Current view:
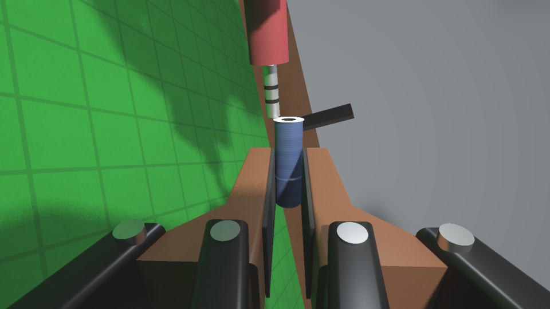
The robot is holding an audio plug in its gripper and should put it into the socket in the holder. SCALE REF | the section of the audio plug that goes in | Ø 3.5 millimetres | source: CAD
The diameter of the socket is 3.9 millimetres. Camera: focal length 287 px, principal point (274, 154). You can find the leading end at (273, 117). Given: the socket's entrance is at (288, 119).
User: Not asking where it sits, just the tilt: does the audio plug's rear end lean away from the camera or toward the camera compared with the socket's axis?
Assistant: Toward

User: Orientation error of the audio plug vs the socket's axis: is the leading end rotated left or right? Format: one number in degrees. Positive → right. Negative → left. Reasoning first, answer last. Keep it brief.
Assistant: Leading end at (273, 117)
20 mm back along its center line: (267, 35)
If it were straight, that would be at (272, 35)
The difference has a component of 4.5 px left
At about 4.2 px/mm, that's 4.5 / 4.2 = 1.1 mm
Its rear end leans asin(1.1 / 20) = 3° that way, so its leading end points right
=> +3

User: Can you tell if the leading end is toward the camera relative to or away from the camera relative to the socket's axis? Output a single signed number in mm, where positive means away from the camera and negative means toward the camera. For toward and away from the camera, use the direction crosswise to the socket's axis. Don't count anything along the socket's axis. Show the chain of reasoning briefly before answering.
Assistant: Leading end at (273, 117), socket at (288, 119)
Gap along the axis ≈ 0.3 mm
Pushed straight in, it lands at (273, 118)
Its miss has a component of 0.9 px away from the camera
Scale that way ≈ 0.7 px/mm
Offset = 0.9 / 0.7 = 1.3 mm
=> +1.3

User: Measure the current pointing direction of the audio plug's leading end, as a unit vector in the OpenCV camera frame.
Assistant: [0.07, 0.90, 0.43]

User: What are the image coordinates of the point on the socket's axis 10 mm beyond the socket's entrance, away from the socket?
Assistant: (288, 79)
